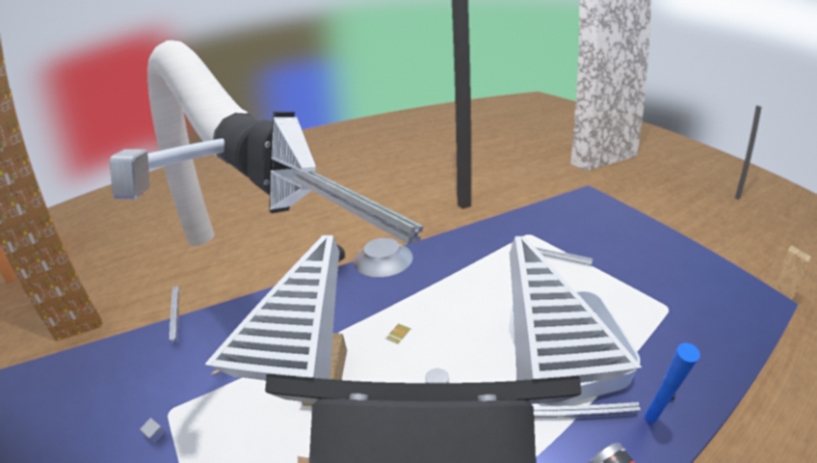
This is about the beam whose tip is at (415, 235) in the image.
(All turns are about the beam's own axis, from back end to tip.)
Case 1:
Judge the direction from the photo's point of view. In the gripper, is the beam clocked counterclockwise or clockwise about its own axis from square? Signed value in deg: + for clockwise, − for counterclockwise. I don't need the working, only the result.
7.1

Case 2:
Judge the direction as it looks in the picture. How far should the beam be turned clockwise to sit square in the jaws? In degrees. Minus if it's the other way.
-7.1
